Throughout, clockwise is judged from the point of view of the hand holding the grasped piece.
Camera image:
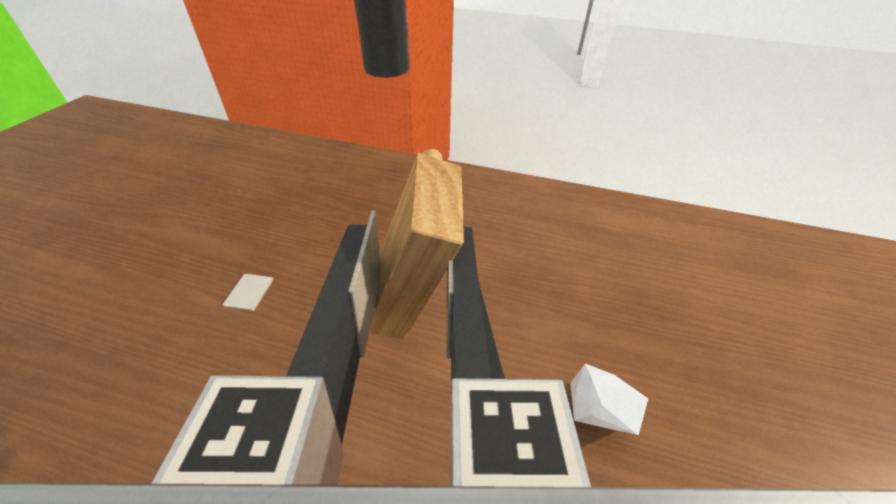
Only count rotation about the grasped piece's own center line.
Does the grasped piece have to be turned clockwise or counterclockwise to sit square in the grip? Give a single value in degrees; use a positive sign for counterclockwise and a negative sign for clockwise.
20
